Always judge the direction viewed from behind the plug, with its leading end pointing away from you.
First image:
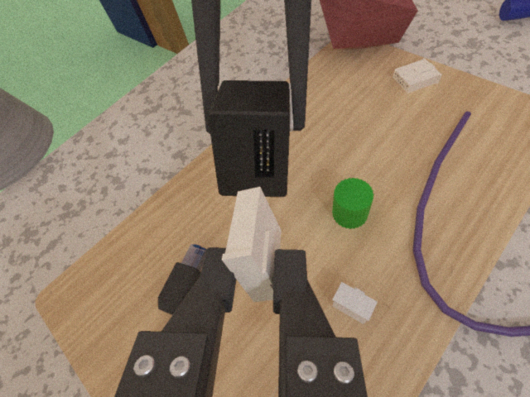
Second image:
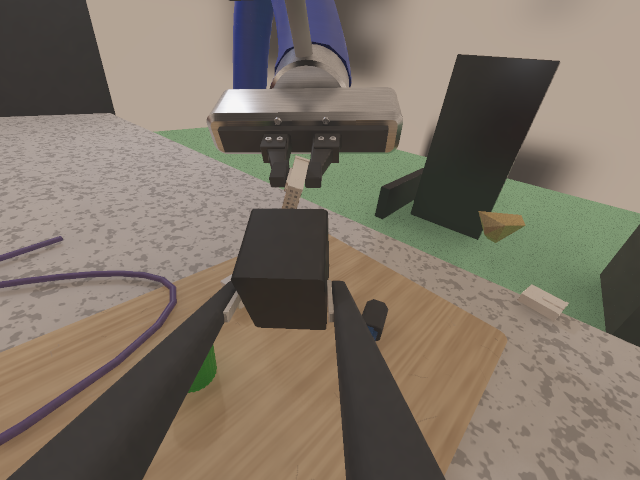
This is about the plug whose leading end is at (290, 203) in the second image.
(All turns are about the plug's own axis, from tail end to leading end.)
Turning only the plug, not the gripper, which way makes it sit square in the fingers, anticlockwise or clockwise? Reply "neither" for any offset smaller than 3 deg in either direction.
Clockwise

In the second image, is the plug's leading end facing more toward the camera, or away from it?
Toward

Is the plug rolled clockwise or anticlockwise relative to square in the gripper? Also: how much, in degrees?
Anticlockwise, 19 deg
